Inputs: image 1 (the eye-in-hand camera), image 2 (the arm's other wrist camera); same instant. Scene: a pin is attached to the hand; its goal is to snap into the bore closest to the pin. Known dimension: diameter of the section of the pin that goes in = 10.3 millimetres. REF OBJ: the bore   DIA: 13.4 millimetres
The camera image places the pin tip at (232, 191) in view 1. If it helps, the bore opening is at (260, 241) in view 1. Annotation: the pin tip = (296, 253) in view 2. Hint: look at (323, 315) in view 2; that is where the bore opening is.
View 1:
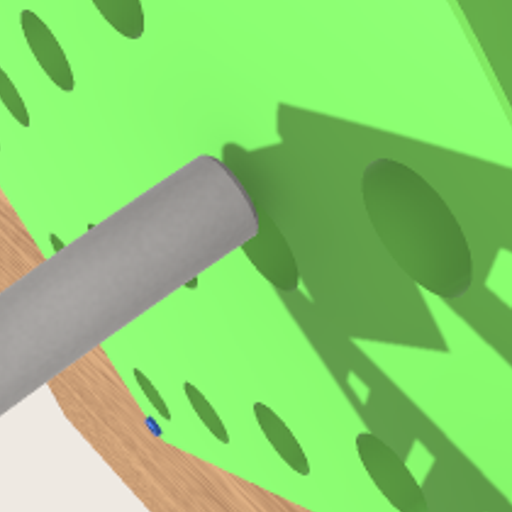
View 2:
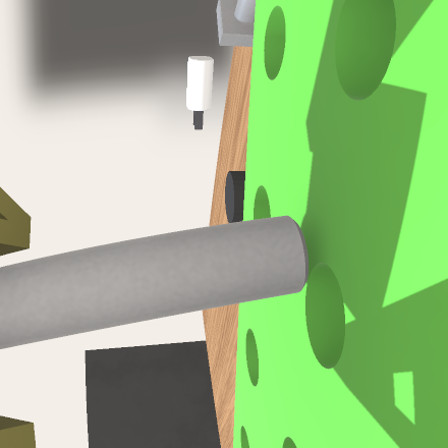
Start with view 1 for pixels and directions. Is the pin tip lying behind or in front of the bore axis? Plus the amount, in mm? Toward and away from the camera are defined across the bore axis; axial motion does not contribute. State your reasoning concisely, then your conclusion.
View 1: leading end at (232, 191), bore at (260, 241)
View 2: leading end at (296, 253), bore at (323, 315)
Let g be the gap along the axis, d the offset away from view 1's camera, and s the offset downward in view 1
s ≈ -6.2 mm
In view 1 it looks -0.5 mm out along the axis: 0.94 g + 0.35 d + 0.01 s = -0.5
In view 2 it looks -8.5 mm across the axis (down is positive): 0.9 d + 0.44 s = -8.5
Solving: g = 1.9 mm, d = -6.4 mm
Answer: 6.4 mm in front

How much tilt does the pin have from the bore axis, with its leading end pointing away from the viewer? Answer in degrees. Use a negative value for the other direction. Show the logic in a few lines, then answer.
If it were straight, the pin would be seen about 69° from end-on
It's seen about 75° from end-on
Its rear end leans 75 - 69 = 6° away from the viewer, so its leading end points toward the viewer
Answer: -6

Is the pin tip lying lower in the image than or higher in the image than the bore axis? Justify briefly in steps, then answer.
Leading end at (232, 191), bore at (260, 241)
Gap along the axis ≈ 1.9 mm
Pushed straight in, it lands at (247, 182)
Its miss has a component of 56.4 px toward the top of the picture
Scale that way ≈ 9.14 px/mm
Offset = 56.4 / 9.14 = 6.2 mm
Answer: higher
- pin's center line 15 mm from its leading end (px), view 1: (116, 271)
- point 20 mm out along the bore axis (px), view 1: (114, 338)
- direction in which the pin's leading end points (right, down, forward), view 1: [0.81, -0.59, 0.05]
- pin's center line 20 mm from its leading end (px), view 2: (143, 279)
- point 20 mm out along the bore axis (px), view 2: (162, 328)
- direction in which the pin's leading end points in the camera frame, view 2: [0.96, -0.19, 0.19]
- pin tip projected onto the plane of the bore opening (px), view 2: (310, 253)

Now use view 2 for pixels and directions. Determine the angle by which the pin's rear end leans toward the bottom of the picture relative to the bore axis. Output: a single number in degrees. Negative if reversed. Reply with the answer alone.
6
